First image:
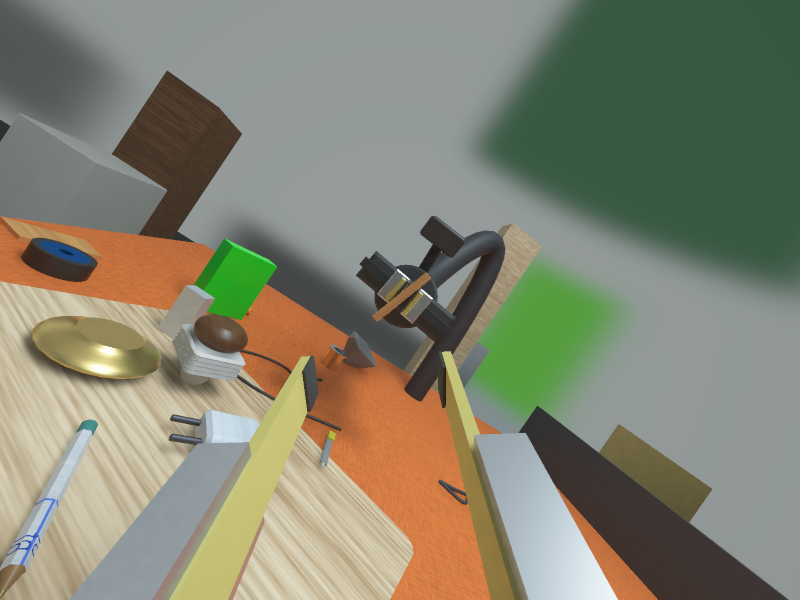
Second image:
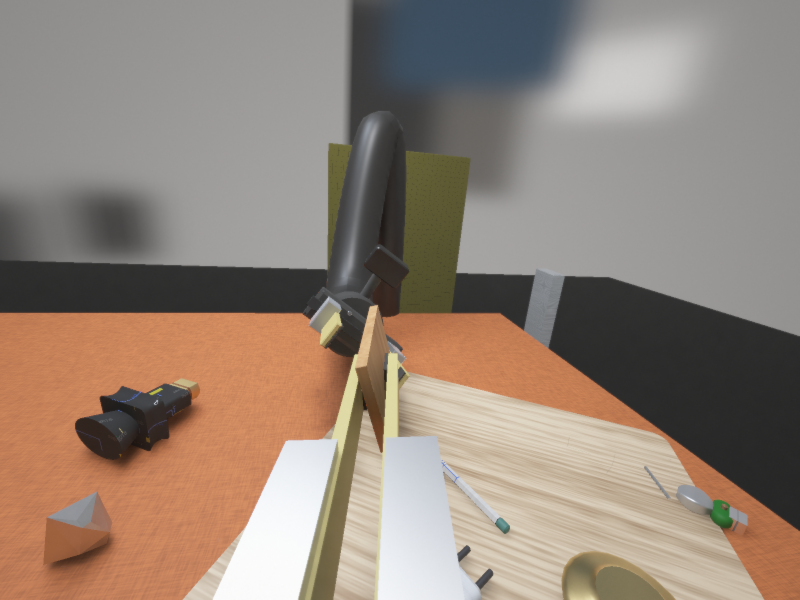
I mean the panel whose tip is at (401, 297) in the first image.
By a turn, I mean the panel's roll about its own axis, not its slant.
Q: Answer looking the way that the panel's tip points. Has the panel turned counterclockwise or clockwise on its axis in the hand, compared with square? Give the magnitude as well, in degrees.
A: Counterclockwise, 11.1 degrees
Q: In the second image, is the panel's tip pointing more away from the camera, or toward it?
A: Away
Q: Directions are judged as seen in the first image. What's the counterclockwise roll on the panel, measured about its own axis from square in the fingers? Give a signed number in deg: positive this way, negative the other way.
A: -11.1
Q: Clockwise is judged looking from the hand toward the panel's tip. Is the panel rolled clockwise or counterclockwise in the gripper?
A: Counterclockwise
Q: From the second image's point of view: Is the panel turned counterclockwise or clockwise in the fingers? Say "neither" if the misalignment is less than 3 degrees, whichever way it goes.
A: Counterclockwise
